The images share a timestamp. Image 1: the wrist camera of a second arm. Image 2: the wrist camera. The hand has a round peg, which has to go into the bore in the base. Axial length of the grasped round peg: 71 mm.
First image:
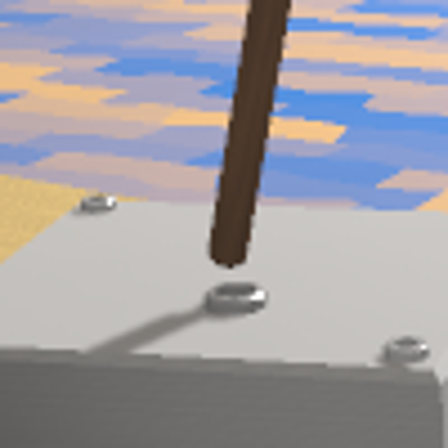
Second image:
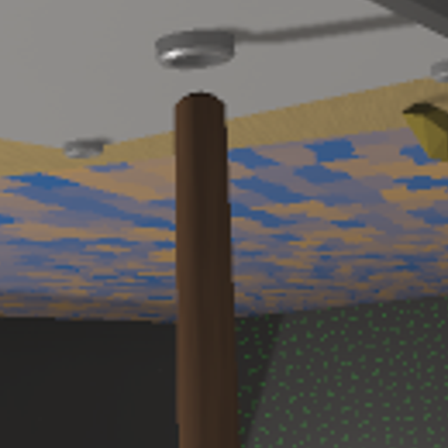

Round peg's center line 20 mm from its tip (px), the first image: [249, 121]
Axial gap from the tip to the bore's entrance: 3.6 mm
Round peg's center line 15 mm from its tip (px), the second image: [204, 249]

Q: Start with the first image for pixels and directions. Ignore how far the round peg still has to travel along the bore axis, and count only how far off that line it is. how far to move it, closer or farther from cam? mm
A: closer, 1.1 mm

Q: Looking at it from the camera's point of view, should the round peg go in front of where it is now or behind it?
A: front

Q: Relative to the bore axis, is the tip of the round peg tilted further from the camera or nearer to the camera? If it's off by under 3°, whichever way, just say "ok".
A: Further

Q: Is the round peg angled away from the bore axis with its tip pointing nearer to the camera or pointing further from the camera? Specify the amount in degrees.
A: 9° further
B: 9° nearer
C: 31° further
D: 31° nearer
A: A
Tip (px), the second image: [199, 100]
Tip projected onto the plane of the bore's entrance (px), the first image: [227, 287]
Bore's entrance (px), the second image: [196, 61]
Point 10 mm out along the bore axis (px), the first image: [229, 216]
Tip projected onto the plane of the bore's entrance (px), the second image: [196, 64]
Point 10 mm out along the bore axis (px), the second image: [206, 162]

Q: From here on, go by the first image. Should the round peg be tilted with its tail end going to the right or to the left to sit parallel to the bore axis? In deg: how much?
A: 12° left

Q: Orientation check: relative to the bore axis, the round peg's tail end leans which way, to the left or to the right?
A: Right
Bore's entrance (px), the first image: [234, 290]
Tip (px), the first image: [225, 261]
